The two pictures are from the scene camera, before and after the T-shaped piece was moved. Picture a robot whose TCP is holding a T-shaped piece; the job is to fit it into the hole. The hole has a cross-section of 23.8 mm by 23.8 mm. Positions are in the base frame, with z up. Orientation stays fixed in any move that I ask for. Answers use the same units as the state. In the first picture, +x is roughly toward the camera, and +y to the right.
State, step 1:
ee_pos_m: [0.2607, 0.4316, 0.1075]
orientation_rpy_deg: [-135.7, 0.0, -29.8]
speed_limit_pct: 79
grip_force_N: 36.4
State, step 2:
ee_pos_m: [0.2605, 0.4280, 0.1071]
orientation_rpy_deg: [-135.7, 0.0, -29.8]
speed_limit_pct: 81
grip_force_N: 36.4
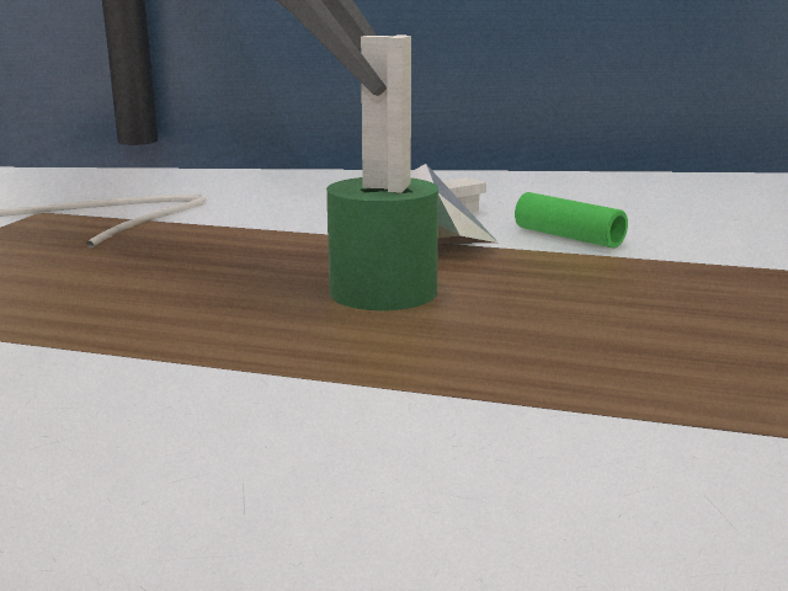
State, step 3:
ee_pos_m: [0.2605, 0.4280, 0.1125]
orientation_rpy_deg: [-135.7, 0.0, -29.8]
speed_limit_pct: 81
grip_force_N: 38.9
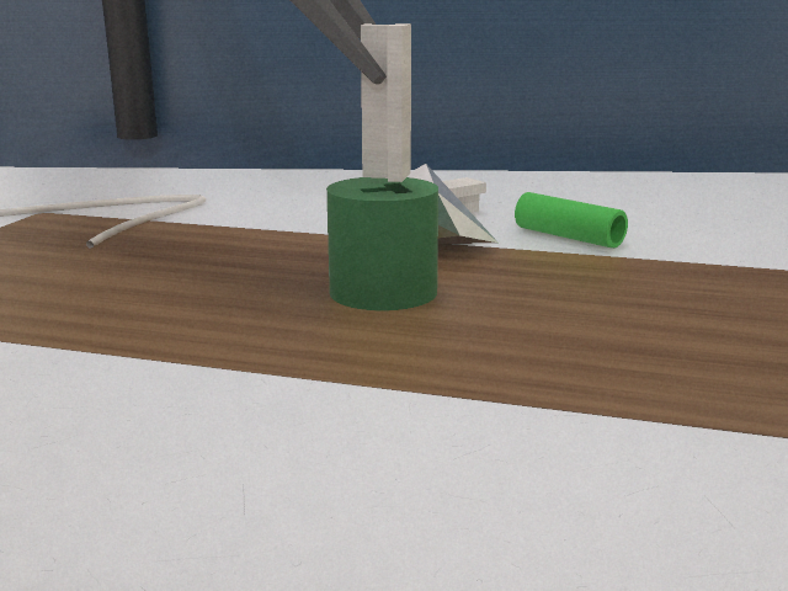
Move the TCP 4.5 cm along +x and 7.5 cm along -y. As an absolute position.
[0.3055, 0.3530, 0.1125]

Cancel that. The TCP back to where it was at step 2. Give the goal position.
[0.2605, 0.4280, 0.1071]
